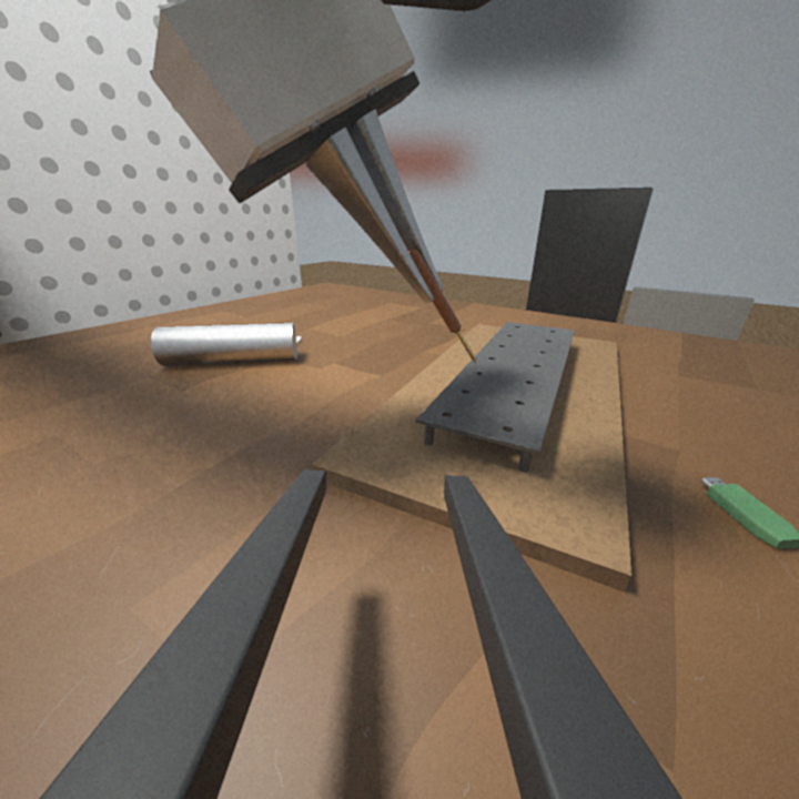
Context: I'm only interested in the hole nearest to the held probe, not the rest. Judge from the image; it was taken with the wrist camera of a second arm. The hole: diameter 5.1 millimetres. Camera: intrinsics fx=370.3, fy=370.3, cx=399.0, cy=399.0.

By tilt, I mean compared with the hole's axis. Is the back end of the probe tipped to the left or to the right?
left
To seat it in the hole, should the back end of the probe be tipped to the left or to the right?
right
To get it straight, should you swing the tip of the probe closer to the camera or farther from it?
closer
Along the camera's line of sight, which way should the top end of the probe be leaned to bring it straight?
Away from the camera
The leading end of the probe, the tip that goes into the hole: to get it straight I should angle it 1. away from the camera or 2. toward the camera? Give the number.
2
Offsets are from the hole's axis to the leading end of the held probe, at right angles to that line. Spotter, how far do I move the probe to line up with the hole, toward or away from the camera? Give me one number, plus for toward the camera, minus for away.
+4.6 mm
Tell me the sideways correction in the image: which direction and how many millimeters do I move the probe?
Left, 4.5 mm
